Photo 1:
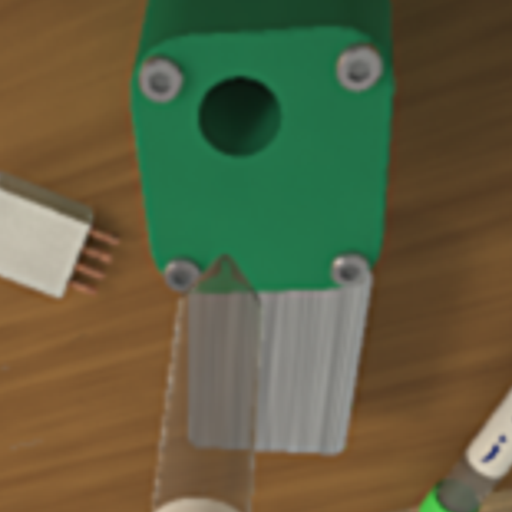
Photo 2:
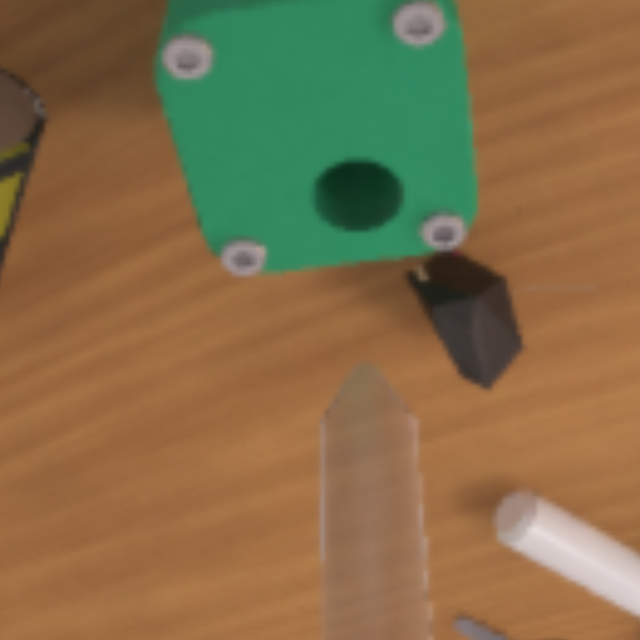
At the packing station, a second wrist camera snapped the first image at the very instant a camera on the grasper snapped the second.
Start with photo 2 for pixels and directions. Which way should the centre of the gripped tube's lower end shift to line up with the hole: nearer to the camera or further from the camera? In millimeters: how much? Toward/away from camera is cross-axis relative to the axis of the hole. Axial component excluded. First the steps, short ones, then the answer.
Photo 2: tip at [365, 369], hole at [357, 196]
Photo 1: tip at [225, 263], hole at [239, 117]
Let g be the gap along the axis, d the offset away from photo 2's camera, and s the offset to the right in photo 2
s ≈ 0.0 mm
In photo 2 it looks 21.9 mm out along the axis: 0.58 g + 0.82 d = 21.9
In photo 1 it looks 18.1 mm out along the axis: 0.51 g - 0.86 d + 0.03 s = 18.1
Solving: g = 36.7 mm, d = 0.7 mm
=> nearer, 0.7 mm

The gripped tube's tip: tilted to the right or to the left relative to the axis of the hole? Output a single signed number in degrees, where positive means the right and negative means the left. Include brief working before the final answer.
Tip at [365, 369]
30 mm back along its center line: [373, 559]
If it were straight, that would be at [373, 559]
The difference has a component of 0.2 px to the left
At about 9.22 px/mm, that's 0.2 / 9.22 = 0.0 mm
Its back end leans asin(0.0 / 30) = 0° that way
=> 0

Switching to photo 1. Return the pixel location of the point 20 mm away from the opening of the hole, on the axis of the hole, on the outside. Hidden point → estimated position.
[232, 194]

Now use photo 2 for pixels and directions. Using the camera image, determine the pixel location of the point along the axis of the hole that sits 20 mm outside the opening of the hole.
[361, 281]

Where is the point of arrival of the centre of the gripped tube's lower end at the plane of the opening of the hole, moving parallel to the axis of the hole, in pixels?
[357, 200]

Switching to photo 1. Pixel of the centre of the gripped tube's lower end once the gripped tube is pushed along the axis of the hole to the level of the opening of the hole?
[240, 113]

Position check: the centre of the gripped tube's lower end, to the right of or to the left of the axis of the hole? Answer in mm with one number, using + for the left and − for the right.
0.0
